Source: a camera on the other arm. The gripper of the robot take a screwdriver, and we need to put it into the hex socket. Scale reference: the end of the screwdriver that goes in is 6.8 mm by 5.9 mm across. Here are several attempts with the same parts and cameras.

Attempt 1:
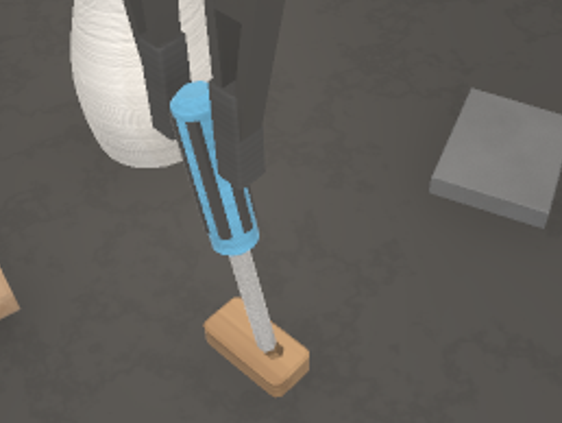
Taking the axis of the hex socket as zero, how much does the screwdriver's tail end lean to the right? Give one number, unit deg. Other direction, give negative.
-8
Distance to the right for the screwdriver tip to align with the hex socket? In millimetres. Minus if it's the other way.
2.2
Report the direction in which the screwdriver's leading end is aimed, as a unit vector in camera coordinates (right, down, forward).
[0.10, 0.80, 0.59]

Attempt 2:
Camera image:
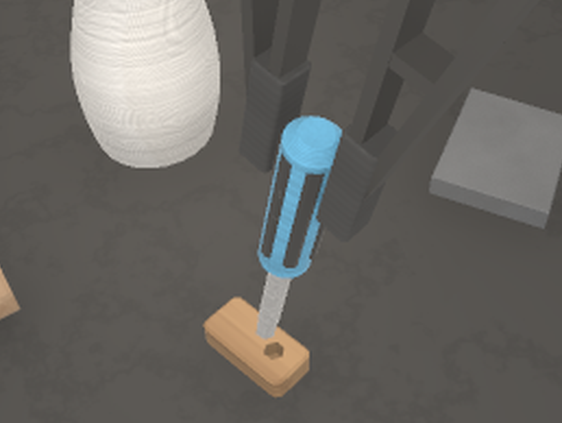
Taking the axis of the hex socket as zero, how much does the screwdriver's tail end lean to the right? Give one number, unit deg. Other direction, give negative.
8
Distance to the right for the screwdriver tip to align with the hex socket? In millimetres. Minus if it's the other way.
2.5
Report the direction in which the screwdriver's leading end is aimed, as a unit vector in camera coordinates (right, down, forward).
[-0.21, 0.61, 0.77]
